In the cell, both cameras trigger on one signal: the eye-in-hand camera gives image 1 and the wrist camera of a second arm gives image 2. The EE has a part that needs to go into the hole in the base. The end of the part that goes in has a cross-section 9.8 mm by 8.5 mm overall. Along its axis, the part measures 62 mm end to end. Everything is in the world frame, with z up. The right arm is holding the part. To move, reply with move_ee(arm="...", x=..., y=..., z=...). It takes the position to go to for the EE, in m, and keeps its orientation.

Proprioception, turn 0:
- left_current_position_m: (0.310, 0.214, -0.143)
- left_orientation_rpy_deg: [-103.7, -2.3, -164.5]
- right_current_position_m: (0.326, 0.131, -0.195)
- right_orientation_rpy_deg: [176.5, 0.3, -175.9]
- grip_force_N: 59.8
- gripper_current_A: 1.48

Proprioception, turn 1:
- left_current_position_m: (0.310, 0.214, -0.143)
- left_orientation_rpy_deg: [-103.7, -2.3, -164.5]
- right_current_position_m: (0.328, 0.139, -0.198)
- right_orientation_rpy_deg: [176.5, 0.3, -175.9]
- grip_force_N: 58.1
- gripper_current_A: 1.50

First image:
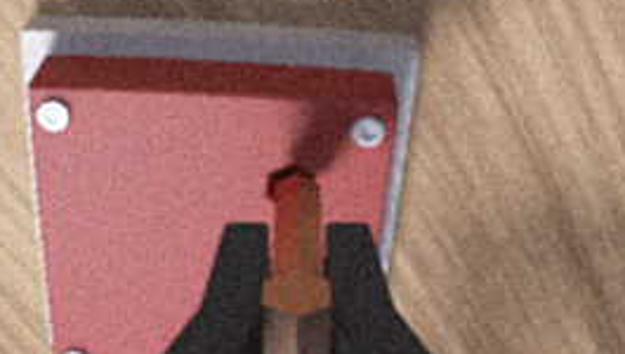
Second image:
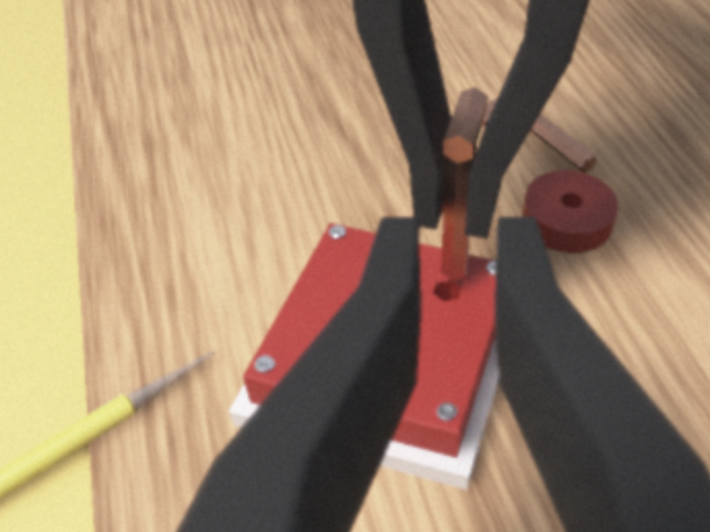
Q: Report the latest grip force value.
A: 58.1 N
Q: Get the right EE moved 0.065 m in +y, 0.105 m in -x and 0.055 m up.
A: move_ee(arm="right", x=0.223, y=0.204, z=-0.143)
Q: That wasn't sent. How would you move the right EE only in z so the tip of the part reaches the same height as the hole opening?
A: move_ee(arm="right", x=0.328, y=0.139, z=-0.205)
